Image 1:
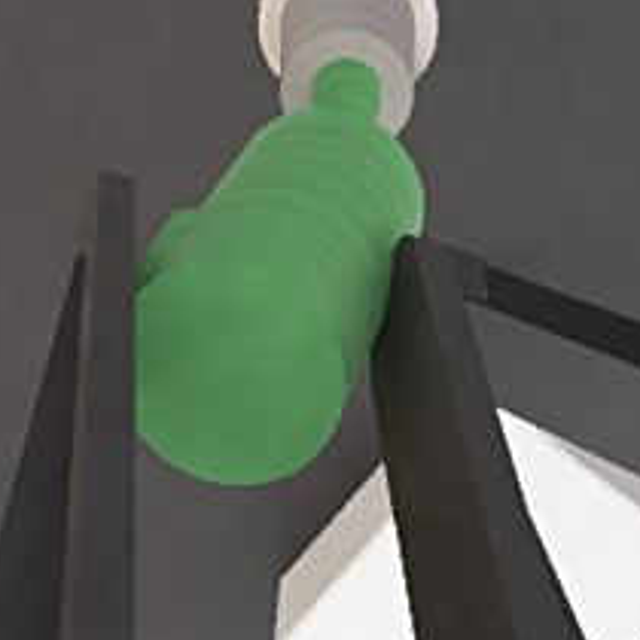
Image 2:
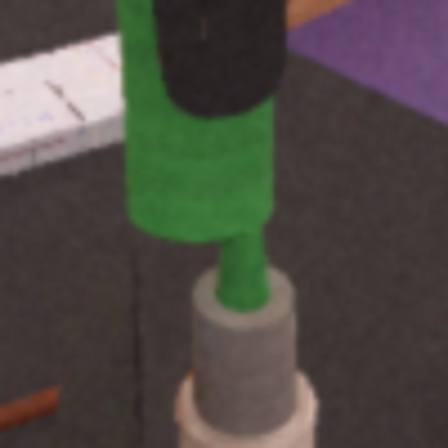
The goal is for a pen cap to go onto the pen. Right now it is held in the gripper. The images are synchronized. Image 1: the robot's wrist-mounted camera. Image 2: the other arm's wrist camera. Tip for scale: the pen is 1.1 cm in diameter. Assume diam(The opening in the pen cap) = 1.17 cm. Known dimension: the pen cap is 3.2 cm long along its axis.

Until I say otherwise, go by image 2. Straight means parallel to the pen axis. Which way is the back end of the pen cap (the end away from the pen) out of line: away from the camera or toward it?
Away from the camera

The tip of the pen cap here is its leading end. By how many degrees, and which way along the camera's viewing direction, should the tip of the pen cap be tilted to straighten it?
11° away from the camera

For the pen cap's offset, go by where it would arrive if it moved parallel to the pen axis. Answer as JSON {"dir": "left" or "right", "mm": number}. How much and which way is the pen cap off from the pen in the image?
{"dir": "left", "mm": 4}

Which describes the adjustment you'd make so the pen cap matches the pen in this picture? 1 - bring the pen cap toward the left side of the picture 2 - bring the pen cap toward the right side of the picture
2

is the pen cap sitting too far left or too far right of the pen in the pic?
too far left
